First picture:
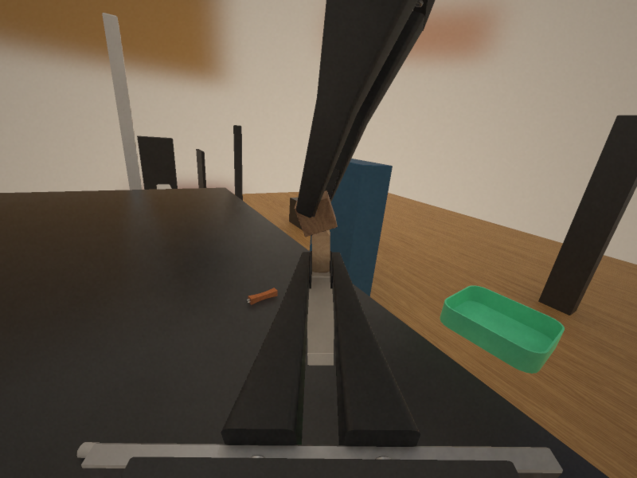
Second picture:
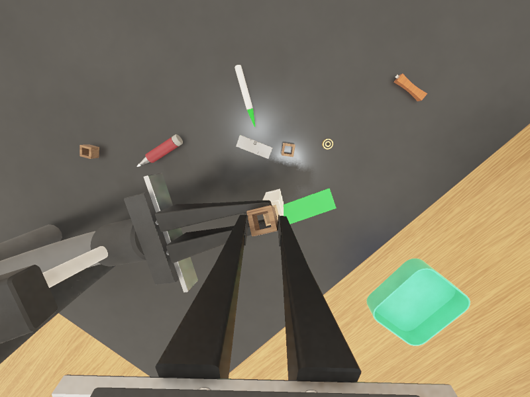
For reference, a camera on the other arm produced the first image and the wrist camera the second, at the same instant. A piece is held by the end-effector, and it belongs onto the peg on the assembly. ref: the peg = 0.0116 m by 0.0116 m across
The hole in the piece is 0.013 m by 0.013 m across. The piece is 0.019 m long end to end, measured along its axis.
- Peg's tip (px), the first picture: (321,230)
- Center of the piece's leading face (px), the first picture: (320,226)
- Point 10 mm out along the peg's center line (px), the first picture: (321,215)
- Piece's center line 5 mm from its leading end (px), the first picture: (318,219)
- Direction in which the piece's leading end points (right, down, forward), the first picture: [0.31, 0.89, 0.34]
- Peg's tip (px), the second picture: (270,219)
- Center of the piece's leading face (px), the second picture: (265,221)
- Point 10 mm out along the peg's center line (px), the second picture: (270,222)
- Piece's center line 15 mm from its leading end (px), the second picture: (262,220)
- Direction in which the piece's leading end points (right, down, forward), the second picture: [0.18, 0.13, 0.98]
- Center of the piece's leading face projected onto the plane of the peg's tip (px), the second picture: (266,220)
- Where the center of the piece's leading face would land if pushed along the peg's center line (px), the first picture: (320,232)
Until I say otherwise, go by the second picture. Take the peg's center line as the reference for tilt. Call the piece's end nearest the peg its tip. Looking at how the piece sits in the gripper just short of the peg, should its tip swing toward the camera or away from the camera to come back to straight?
Its tip should swing 16° toward the camera.
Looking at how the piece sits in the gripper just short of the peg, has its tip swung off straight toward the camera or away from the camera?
Its tip has swung 16° away from the camera.
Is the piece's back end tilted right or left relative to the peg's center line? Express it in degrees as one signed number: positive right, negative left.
-9
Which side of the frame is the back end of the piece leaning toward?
Left
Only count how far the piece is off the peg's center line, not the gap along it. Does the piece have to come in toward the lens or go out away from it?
in
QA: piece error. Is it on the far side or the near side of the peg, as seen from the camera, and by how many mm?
Far side, 1.8 mm
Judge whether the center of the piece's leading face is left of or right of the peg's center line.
Left
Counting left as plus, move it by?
-3.7 mm
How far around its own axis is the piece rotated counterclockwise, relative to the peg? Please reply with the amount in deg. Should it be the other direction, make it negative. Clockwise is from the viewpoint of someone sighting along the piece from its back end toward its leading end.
0
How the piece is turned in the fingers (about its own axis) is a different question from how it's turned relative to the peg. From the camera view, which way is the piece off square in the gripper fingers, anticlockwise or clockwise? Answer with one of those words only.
anticlockwise
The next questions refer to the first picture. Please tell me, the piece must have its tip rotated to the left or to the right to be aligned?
To the left.
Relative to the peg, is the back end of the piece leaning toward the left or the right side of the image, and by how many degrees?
Toward the left side, 18 degrees
